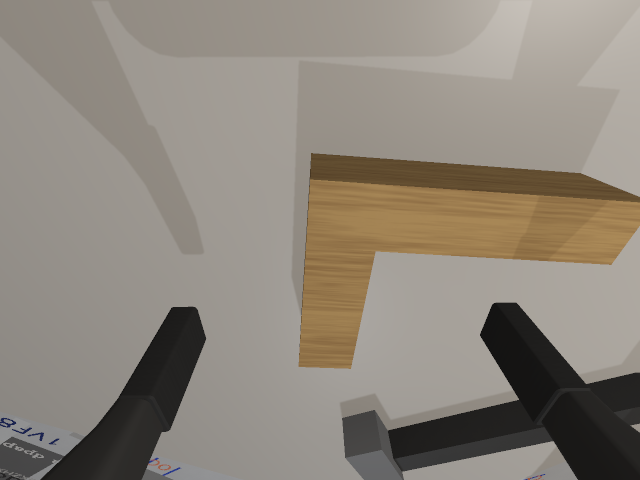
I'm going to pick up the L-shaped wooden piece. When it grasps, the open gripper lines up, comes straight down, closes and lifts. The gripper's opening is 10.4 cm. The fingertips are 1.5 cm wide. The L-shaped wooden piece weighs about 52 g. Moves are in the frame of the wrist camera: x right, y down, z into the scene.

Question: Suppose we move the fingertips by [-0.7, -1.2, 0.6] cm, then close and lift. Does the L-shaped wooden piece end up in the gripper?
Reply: Yes
